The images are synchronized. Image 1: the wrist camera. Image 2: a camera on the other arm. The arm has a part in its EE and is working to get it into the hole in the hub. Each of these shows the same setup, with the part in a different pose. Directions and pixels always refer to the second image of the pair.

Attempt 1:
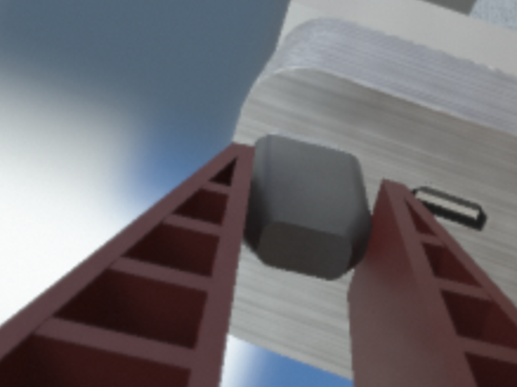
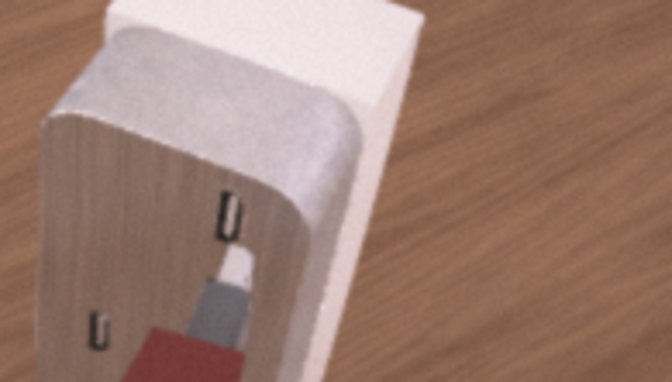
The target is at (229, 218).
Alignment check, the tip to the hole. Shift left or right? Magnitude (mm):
6.9 mm left
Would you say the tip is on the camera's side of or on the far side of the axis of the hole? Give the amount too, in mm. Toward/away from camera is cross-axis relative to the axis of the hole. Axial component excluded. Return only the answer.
2.3 mm to the camera's side
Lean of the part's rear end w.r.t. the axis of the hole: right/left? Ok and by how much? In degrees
8.7° right
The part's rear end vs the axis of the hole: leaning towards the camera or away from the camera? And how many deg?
5.8° away

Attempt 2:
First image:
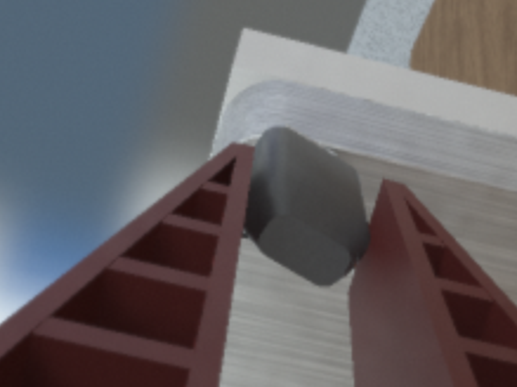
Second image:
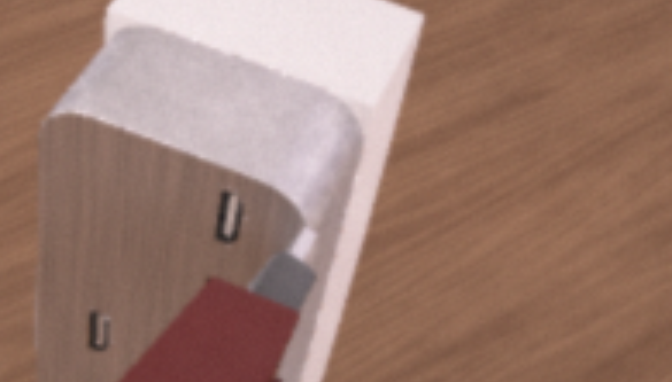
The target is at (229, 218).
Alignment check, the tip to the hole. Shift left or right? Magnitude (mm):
15.1 mm left
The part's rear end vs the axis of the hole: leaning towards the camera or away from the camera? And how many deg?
0.8° towards

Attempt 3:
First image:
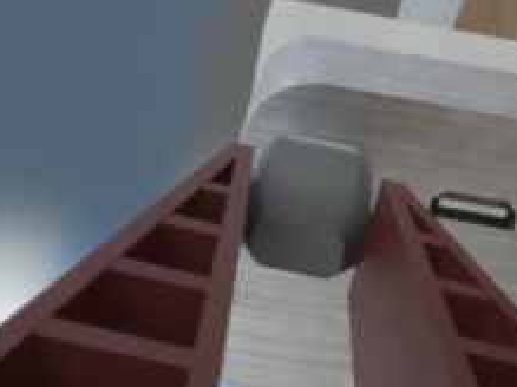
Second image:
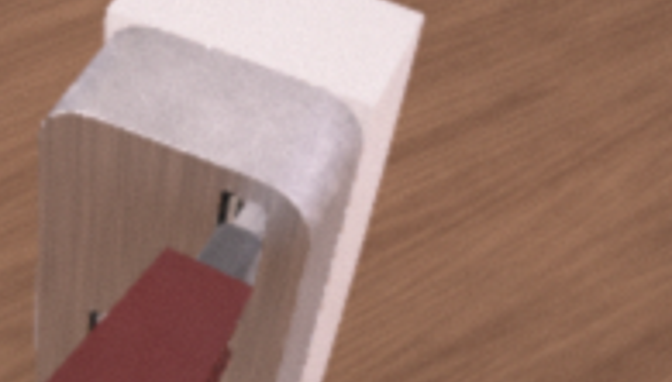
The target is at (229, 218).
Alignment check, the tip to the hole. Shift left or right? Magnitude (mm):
5.2 mm left
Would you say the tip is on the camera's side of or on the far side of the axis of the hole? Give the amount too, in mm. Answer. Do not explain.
1.5 mm to the camera's side
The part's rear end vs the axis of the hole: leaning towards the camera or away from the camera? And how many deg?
5.3° towards

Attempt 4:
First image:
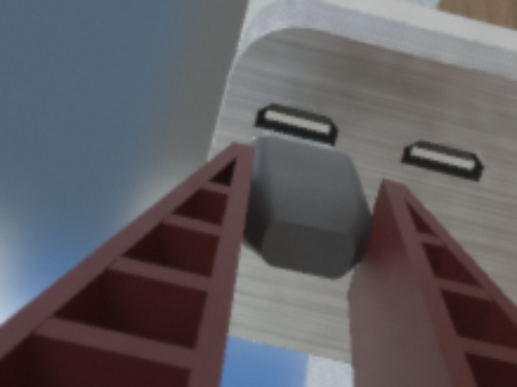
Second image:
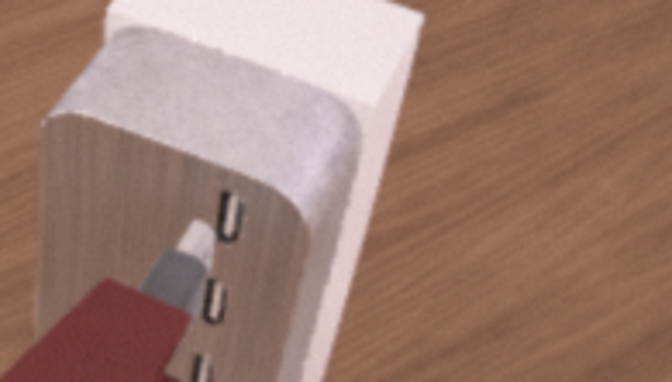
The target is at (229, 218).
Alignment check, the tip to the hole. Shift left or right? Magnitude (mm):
1.5 mm right
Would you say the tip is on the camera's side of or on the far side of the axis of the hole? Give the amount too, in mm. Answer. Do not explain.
0.5 mm to the far side
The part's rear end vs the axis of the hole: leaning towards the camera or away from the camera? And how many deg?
2.7° away
